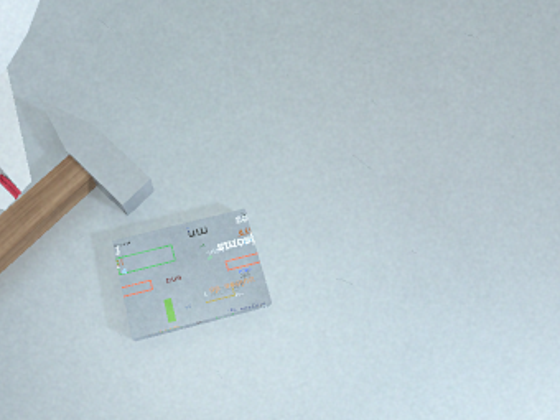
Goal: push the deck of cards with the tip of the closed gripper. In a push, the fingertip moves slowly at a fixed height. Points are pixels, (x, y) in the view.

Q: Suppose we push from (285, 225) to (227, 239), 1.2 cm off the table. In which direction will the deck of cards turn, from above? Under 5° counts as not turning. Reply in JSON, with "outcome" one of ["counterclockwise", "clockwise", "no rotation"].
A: {"outcome": "counterclockwise"}
